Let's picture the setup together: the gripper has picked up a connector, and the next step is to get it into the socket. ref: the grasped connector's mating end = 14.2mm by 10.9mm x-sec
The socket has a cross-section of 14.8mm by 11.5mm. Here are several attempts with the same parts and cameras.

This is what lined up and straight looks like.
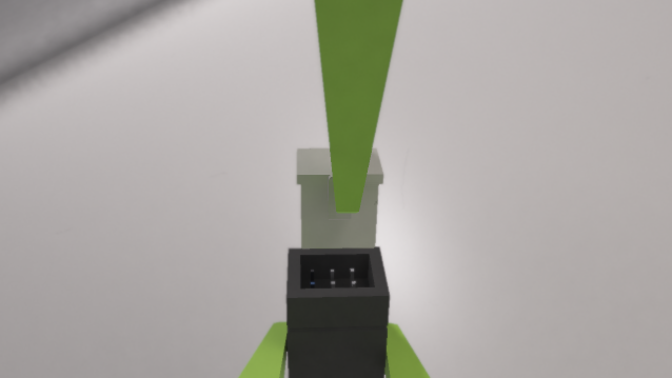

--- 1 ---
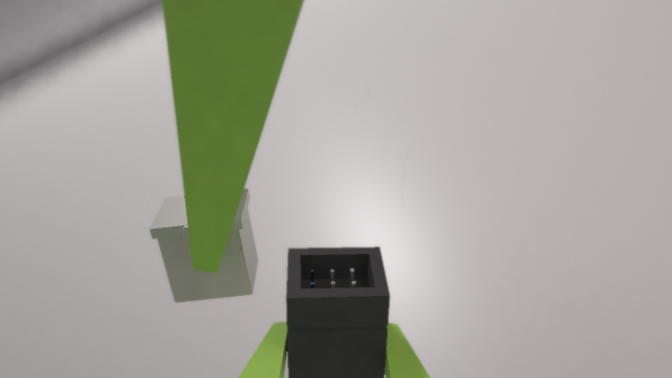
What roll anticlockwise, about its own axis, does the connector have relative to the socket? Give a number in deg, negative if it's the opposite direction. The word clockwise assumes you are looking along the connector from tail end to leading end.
-1

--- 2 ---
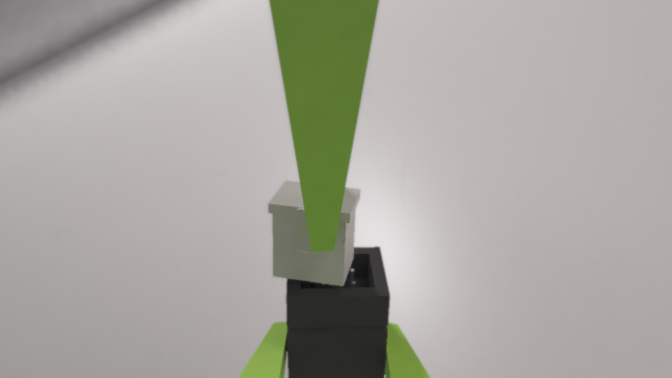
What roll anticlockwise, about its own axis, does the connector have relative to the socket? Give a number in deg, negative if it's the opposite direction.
-15

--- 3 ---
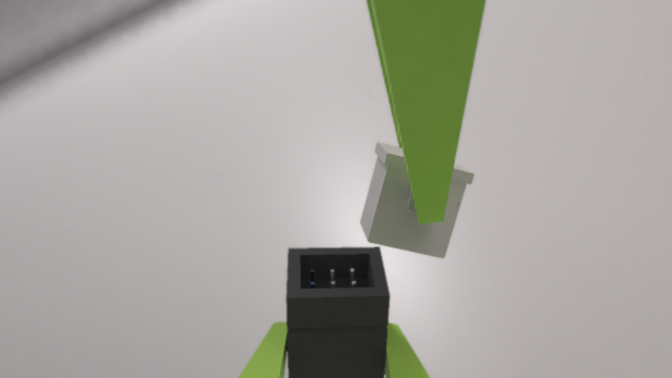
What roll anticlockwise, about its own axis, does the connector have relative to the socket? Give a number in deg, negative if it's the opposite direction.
0

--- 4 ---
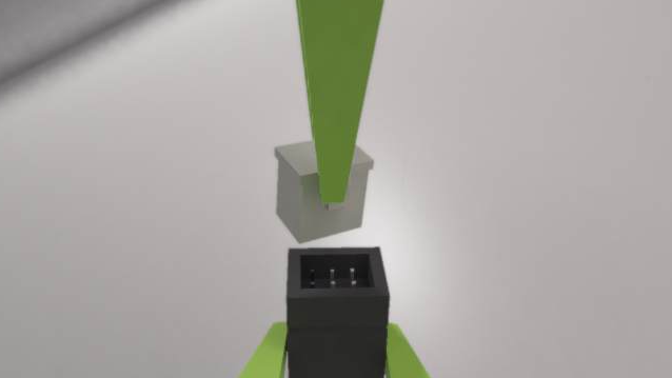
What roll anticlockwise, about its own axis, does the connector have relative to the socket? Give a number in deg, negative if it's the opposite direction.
26

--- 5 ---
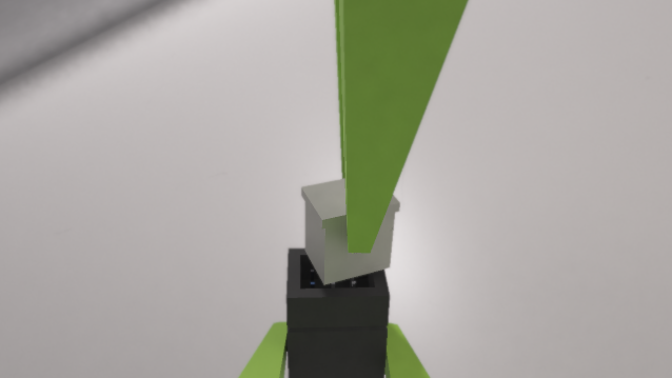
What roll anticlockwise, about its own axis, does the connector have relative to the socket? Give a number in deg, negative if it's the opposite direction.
19
